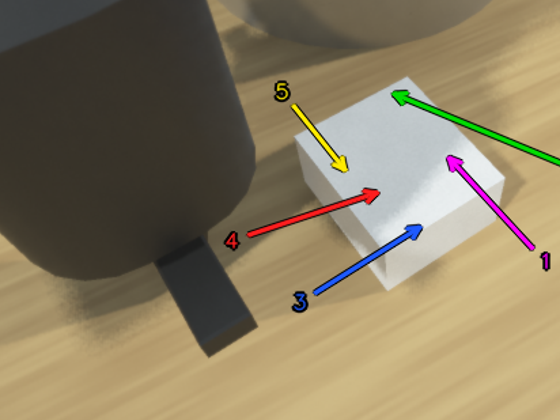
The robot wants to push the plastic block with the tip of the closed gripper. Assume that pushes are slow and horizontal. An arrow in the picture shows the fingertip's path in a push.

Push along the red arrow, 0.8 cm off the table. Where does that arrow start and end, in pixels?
From [249, 234] to [376, 192]

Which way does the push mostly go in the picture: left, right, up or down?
right

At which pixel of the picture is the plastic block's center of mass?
[397, 179]

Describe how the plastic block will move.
It slides along with almost no turn.
